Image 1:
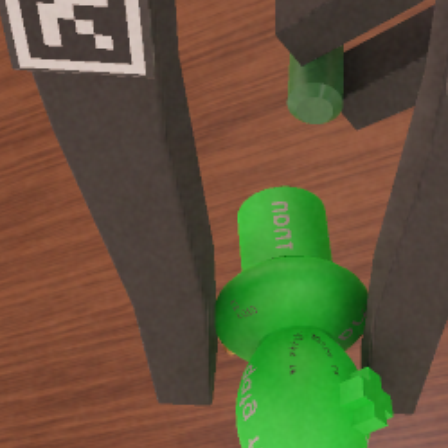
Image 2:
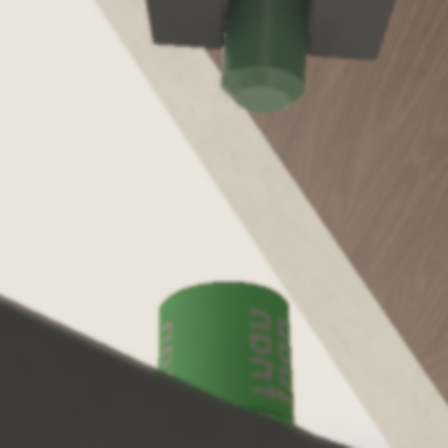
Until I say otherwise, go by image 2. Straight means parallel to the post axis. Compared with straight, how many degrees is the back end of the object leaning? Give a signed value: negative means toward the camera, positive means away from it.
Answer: -5°
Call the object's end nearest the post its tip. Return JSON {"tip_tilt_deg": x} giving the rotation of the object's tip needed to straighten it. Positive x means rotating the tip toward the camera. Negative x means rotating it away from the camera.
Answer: {"tip_tilt_deg": 5}
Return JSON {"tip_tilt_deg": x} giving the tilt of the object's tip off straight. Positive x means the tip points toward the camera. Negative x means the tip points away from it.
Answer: {"tip_tilt_deg": -5}
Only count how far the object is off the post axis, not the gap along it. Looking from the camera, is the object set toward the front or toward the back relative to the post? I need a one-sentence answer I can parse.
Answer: It is set toward the back.
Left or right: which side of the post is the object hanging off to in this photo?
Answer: left
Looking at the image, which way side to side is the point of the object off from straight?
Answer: Left
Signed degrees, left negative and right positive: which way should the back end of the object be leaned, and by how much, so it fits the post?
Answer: -5°
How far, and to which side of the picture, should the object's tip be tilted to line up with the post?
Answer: 5° to the right
